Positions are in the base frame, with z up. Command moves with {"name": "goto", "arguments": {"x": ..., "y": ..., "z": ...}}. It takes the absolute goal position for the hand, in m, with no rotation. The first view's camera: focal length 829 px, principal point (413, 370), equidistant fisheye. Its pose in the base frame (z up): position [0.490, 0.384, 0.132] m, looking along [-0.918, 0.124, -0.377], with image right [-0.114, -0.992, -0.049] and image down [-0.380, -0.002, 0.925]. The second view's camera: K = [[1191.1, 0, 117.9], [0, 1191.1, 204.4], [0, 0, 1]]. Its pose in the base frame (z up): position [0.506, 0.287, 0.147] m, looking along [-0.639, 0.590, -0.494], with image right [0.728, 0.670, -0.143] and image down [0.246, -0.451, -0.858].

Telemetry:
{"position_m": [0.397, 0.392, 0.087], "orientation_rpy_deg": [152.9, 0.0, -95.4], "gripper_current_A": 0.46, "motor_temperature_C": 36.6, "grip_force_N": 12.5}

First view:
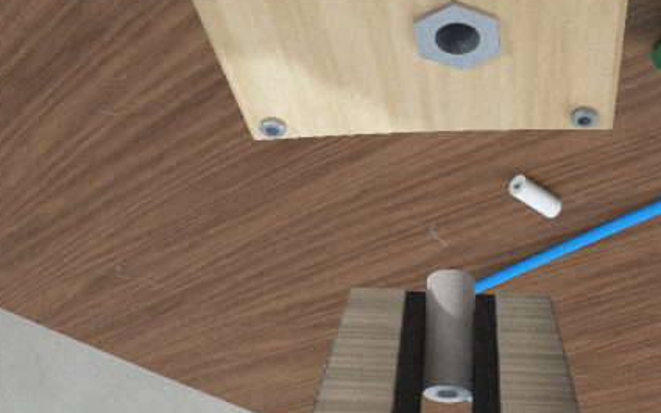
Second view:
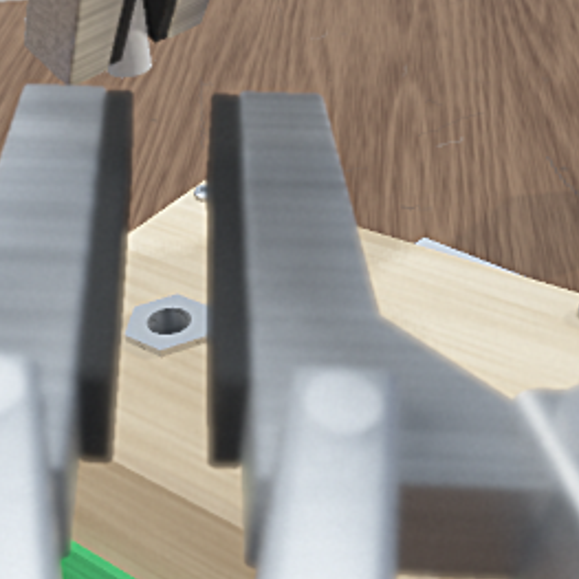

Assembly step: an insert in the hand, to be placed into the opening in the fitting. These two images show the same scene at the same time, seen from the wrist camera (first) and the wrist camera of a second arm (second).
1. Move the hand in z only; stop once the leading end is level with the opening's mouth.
{"name": "goto", "arguments": {"x": 0.397, "y": 0.392, "z": 0.044}}
